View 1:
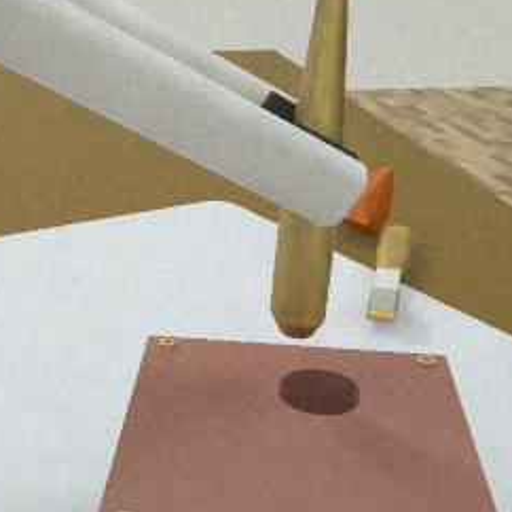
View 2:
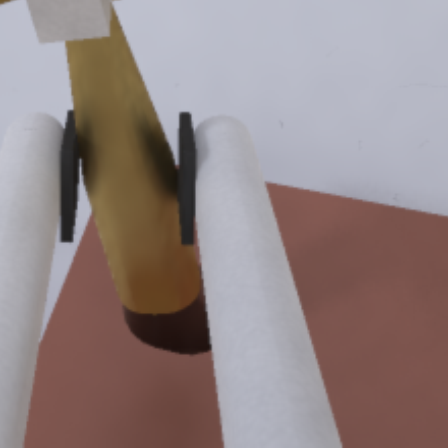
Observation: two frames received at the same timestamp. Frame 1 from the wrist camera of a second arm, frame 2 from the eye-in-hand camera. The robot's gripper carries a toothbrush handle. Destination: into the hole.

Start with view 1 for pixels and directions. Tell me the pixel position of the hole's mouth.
(319, 391)
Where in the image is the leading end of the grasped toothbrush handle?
(295, 331)
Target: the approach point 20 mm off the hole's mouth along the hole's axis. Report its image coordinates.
(328, 312)
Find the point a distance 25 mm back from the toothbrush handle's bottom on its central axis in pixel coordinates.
(307, 223)
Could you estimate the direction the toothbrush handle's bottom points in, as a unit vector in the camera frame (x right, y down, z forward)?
[-0.02, 0.91, 0.41]
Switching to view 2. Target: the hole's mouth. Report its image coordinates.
(179, 305)
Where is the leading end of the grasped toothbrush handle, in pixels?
(162, 296)
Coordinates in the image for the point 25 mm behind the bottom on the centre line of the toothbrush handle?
(139, 211)
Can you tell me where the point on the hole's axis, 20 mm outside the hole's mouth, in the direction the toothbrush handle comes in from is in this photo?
(169, 247)
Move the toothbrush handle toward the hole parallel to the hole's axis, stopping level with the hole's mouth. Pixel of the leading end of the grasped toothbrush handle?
(170, 338)
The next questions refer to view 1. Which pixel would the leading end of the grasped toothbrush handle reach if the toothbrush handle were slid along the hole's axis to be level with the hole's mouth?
(289, 388)
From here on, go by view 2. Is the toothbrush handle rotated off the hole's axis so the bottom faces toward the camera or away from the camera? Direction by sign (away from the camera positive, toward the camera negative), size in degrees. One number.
-2.2
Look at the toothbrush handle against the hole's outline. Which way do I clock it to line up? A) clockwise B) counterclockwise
A
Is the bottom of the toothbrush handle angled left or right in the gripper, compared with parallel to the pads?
Right
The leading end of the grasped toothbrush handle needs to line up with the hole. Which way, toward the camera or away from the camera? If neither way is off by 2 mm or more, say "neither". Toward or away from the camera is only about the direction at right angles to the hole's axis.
Away
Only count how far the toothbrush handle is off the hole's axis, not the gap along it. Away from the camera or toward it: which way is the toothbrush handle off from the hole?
toward
